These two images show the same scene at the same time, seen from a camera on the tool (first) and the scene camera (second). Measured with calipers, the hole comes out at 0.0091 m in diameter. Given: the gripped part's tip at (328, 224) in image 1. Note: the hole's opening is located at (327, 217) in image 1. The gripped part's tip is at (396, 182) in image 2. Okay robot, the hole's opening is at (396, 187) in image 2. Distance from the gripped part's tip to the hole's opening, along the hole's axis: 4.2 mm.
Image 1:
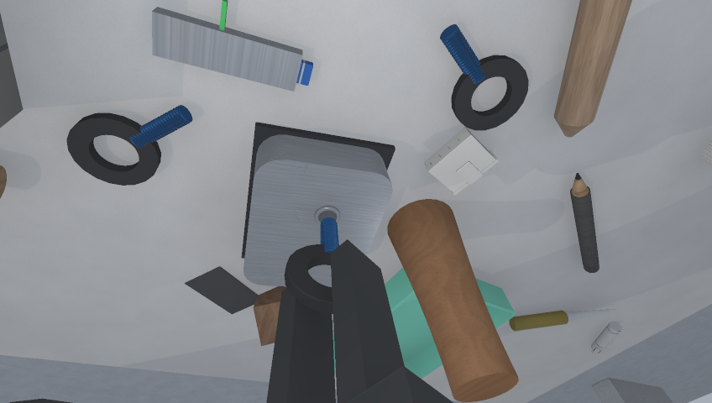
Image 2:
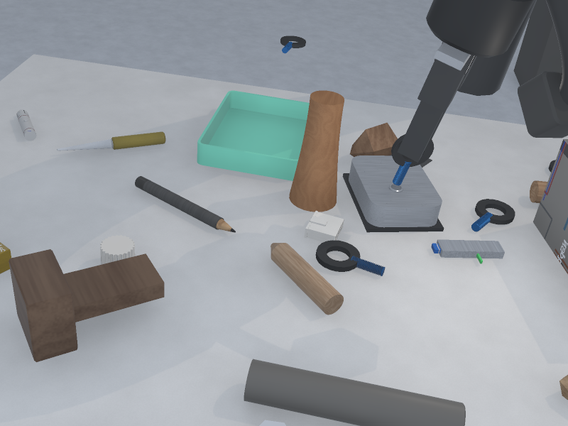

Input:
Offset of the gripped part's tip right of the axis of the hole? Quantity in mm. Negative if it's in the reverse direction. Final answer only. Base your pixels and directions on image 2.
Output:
-0.4
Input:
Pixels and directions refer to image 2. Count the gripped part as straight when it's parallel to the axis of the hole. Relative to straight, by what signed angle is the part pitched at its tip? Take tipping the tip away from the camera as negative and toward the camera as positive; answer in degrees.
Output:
-8.9°
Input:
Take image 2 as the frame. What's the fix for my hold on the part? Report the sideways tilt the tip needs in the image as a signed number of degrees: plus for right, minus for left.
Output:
10.4°
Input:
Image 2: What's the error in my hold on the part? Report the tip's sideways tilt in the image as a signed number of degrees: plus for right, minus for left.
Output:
-10.4°
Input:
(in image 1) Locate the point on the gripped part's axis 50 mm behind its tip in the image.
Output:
(332, 300)
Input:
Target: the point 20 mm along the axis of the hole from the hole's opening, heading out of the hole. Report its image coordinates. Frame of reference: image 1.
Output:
(331, 249)
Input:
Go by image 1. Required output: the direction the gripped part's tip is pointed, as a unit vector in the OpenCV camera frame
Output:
[-0.09, -0.46, 0.88]
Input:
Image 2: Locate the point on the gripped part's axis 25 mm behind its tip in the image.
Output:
(407, 160)
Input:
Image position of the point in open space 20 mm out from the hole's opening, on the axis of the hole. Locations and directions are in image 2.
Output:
(400, 166)
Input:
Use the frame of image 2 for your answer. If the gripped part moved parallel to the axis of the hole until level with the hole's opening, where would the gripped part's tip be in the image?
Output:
(395, 186)
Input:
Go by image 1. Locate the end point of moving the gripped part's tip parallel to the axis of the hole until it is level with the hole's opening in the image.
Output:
(328, 218)
